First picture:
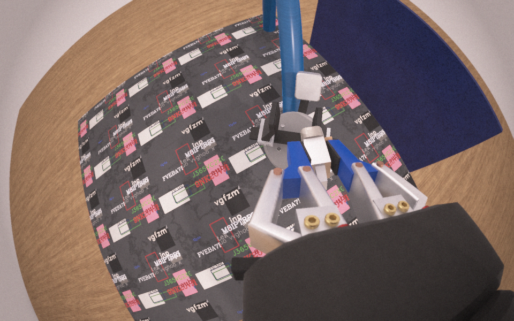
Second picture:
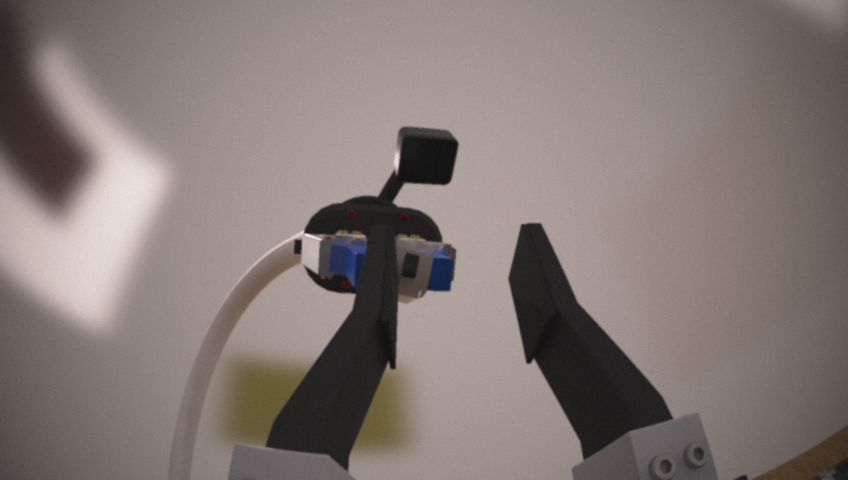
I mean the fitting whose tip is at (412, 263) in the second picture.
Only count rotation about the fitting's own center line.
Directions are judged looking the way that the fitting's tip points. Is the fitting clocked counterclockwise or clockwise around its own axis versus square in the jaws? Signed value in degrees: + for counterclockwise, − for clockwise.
12

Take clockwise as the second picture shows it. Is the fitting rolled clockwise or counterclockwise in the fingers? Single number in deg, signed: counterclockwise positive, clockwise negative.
-12

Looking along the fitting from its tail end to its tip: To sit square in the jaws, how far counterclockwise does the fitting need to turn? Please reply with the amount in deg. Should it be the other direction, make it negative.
-12
